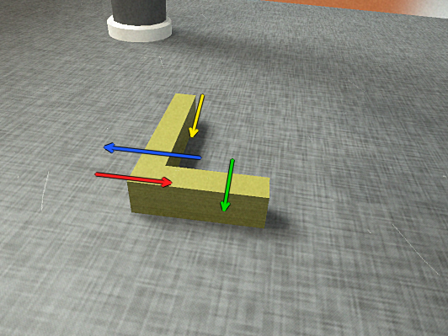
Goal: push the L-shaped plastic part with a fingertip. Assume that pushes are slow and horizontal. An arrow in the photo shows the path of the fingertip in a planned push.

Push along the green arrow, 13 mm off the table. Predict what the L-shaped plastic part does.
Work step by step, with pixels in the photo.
The push goes from (232, 160) to (224, 209).
In the photo, it goes mostly down.
The center of mass is at (183, 160).
The push's line passes right of the center of mass.
Pushing down, right of the center of mass, turns it clockwise.
Answer: It slides, and turns clockwise by about 20° (seen from above).
